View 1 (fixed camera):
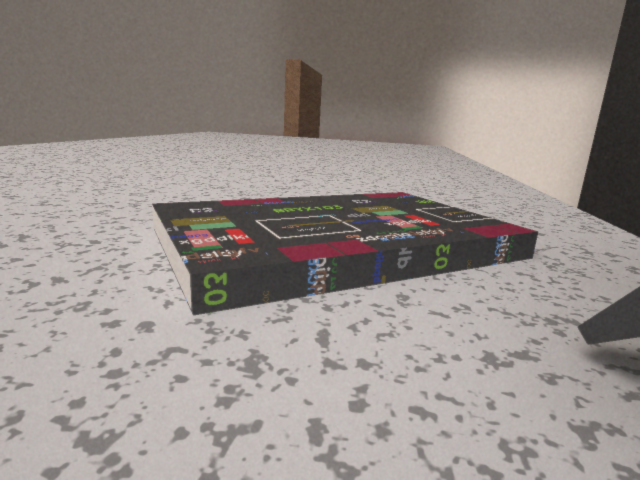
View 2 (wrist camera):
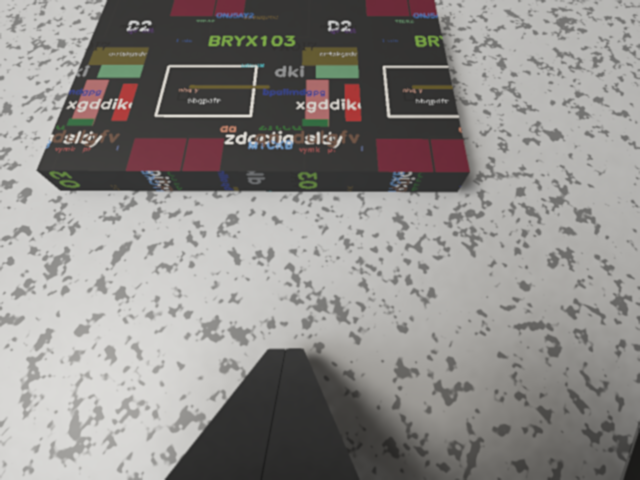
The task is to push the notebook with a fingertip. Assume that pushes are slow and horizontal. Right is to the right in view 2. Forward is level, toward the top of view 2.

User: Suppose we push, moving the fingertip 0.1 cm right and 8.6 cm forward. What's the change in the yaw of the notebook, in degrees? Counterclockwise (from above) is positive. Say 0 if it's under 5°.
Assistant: 7

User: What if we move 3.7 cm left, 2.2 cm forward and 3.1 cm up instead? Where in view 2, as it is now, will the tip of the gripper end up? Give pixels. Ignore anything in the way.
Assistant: (122, 237)
